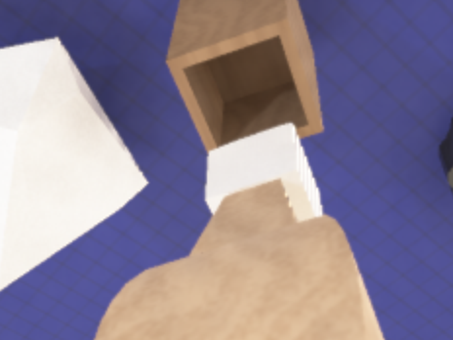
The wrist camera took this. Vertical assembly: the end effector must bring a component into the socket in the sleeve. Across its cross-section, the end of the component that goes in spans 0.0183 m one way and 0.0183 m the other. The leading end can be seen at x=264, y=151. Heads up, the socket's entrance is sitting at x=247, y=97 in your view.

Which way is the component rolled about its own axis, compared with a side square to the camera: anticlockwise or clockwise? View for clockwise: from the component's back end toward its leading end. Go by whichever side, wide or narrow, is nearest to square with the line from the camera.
anticlockwise
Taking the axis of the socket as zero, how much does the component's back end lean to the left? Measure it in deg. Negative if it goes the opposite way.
-1
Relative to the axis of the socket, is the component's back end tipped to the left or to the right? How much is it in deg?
1° right
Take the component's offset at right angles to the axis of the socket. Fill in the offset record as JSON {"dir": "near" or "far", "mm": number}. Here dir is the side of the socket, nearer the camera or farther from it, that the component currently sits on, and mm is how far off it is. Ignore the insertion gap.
{"dir": "far", "mm": 12}
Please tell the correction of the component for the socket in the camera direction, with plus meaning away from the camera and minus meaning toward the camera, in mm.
-12 mm
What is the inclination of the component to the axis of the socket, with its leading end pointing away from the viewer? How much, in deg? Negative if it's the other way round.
0
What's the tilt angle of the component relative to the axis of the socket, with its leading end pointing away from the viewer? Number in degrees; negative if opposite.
0
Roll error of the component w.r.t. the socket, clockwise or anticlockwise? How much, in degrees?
1° anticlockwise
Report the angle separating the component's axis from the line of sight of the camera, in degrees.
31
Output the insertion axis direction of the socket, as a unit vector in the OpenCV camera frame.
[0.00, -0.69, 0.73]
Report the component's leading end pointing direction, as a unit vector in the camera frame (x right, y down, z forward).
[-0.01, -0.68, 0.73]
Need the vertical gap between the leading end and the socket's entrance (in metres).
0.001
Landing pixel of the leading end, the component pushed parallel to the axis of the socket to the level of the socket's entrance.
x=264, y=149
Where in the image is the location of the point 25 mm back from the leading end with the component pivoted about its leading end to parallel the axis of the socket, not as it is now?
x=264, y=218
